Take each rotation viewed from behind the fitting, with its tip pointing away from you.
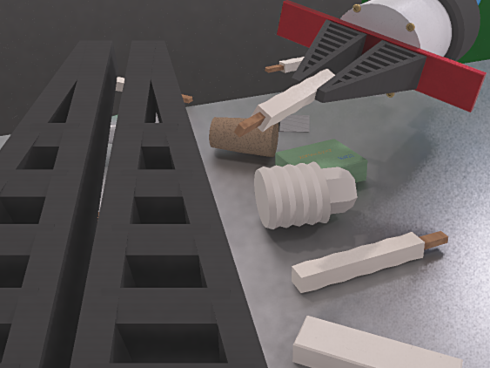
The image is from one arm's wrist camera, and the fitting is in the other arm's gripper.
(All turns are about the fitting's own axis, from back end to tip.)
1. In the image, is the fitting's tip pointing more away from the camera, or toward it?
toward
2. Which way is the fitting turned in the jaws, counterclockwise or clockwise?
counterclockwise
